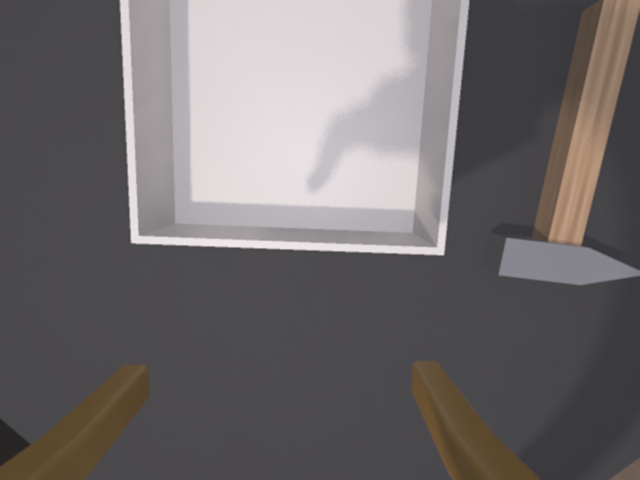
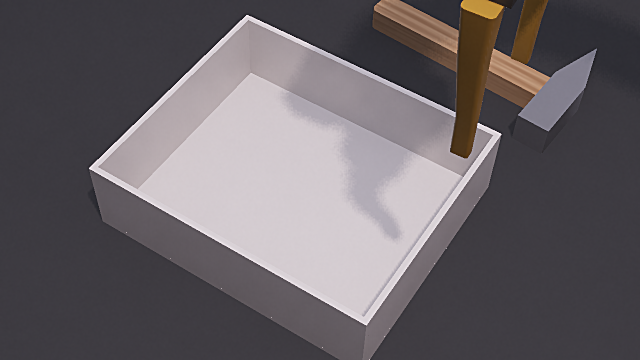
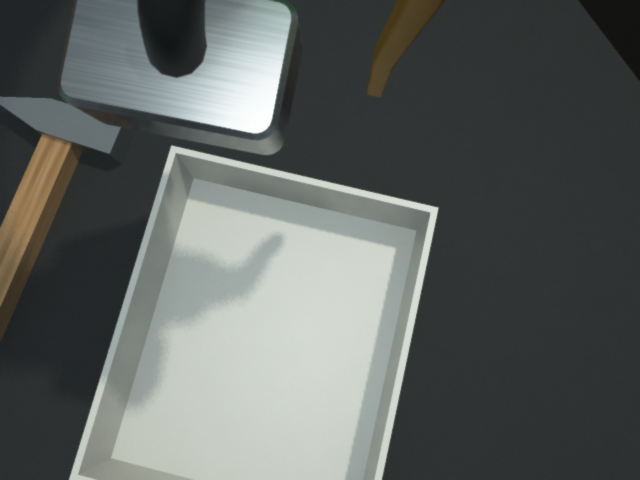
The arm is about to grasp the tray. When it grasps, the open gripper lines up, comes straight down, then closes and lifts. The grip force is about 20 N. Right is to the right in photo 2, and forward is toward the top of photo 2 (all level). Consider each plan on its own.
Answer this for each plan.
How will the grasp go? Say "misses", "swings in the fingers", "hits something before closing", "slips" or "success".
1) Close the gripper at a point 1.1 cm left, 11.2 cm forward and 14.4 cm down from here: success
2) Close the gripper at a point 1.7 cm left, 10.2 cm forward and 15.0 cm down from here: success
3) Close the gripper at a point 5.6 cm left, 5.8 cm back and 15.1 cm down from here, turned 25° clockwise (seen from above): slips
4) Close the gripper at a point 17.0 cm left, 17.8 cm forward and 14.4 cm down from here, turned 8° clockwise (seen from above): misses
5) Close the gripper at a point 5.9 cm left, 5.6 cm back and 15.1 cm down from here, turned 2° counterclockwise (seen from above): success
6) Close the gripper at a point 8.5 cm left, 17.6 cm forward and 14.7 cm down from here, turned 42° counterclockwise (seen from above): hits something before closing
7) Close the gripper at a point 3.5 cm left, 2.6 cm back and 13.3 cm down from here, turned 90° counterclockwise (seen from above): success
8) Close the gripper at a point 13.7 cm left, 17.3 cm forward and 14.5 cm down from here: success
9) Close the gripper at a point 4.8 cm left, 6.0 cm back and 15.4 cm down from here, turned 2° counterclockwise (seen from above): hits something before closing
